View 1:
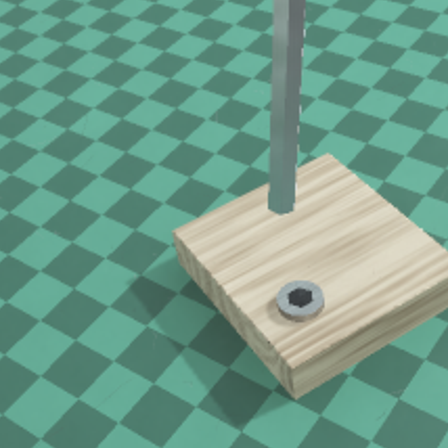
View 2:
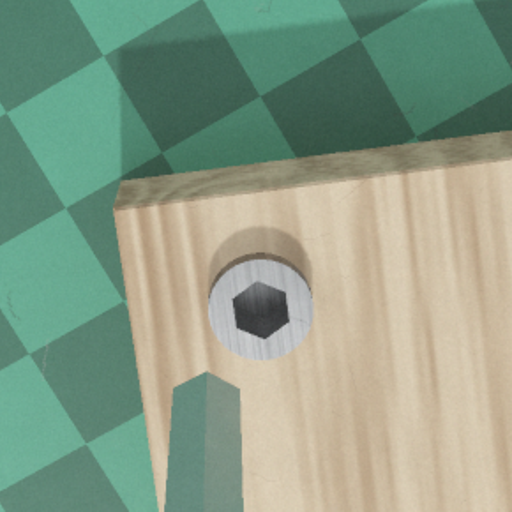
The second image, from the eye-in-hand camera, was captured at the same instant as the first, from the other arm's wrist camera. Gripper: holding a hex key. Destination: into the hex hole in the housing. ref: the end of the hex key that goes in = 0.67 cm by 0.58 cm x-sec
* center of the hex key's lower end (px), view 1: (281, 207)
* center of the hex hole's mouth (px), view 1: (300, 297)
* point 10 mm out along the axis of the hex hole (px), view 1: (297, 271)
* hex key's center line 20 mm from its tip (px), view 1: (284, 132)
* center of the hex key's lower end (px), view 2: (206, 403)
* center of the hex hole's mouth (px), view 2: (260, 310)
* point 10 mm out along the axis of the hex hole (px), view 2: (264, 340)
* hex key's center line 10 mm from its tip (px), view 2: (205, 467)
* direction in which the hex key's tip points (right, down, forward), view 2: [0.03, -0.28, 0.96]
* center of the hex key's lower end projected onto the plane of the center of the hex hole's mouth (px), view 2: (208, 266)
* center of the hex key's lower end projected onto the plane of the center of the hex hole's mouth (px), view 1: (292, 320)

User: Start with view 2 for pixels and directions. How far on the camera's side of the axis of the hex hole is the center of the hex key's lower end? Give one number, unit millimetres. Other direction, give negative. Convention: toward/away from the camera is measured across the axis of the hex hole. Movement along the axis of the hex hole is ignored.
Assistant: 5.5

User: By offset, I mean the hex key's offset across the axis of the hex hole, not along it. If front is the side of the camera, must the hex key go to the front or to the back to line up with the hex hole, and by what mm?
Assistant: To the back, 5.5 mm.

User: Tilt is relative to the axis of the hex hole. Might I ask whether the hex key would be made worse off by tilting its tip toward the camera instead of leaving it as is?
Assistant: Yes

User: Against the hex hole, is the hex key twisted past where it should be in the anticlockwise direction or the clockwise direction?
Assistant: clockwise

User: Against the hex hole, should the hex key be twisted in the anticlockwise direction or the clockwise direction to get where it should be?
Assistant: anticlockwise

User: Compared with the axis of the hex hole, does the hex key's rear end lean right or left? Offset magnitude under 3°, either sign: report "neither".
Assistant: neither

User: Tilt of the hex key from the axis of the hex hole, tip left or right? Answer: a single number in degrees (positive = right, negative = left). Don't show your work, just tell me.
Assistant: 1

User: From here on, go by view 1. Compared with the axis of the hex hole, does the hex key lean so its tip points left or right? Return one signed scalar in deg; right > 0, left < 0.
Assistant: -6

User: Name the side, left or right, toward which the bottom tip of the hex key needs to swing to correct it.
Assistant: right

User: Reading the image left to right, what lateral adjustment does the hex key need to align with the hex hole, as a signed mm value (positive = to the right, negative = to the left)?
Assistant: +2.5 mm
